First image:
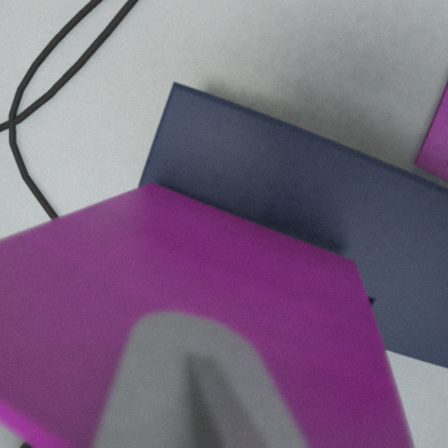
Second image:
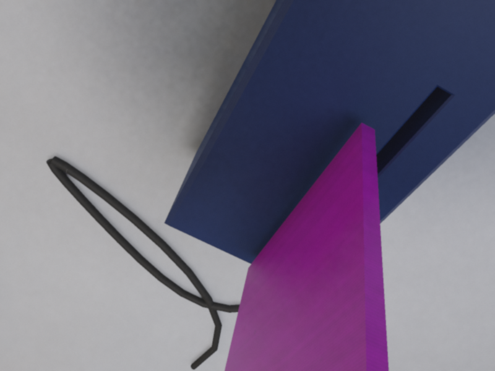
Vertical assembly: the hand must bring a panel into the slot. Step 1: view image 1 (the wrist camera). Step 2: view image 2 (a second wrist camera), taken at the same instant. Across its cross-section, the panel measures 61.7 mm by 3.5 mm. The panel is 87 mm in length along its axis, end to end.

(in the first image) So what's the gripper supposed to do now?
Move the panel 11 mm right and 12 mm to the far side. Then slide it straight in.
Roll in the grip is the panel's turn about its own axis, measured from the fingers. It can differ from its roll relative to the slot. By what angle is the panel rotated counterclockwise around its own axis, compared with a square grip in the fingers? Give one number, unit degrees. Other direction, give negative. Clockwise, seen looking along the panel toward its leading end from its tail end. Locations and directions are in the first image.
1
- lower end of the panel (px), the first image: (249, 227)
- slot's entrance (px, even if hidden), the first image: (278, 270)
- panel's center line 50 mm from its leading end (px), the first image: (208, 304)
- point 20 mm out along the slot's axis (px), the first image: (274, 298)
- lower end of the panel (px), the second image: (301, 209)
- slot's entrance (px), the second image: (362, 182)
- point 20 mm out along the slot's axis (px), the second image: (364, 235)
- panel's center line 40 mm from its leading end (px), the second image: (283, 340)
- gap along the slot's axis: 6 mm
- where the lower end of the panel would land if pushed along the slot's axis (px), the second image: (303, 195)
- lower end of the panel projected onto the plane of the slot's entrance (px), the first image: (252, 222)
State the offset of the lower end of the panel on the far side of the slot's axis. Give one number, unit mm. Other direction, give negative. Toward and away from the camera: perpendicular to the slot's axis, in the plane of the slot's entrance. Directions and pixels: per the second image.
5
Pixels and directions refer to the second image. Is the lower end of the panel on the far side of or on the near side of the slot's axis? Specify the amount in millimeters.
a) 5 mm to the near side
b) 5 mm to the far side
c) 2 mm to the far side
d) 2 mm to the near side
b
